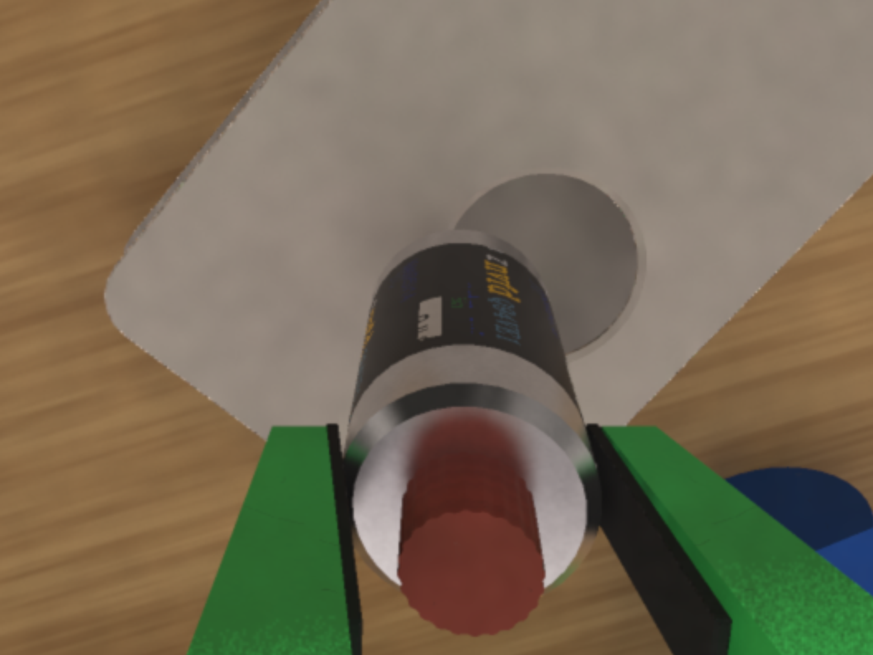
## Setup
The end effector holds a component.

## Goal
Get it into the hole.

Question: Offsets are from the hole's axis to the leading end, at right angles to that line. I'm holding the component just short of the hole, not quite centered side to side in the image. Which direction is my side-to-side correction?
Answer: Rightward.

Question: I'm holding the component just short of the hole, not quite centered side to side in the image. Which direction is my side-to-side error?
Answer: Leftward.

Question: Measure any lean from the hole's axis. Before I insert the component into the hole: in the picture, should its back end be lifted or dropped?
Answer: Lifted

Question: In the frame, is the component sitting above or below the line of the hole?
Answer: Below

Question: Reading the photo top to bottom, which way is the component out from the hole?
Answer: Toward the bottom

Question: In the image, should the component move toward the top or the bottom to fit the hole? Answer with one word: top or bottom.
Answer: top

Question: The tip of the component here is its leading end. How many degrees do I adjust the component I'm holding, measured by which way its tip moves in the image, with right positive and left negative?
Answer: -9°
